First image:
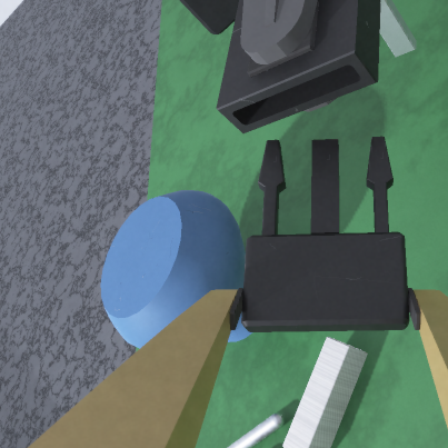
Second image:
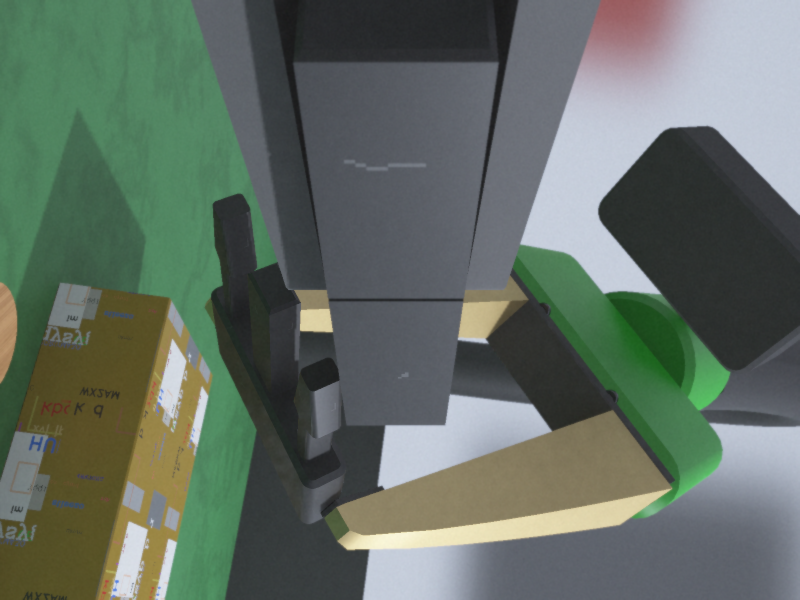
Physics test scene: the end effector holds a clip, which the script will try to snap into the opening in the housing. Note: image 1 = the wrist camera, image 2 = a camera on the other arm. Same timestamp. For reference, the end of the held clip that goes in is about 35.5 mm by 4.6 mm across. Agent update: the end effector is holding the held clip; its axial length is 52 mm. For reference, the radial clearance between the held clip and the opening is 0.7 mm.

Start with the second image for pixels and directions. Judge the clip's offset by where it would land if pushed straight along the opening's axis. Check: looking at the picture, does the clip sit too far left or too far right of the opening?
Too far left
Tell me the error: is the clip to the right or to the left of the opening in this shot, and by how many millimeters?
To the left, 16 millimeters
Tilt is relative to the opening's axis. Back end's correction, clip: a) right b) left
a
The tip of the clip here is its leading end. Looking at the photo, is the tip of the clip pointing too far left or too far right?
It's pointing too far right.
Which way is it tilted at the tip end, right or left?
right
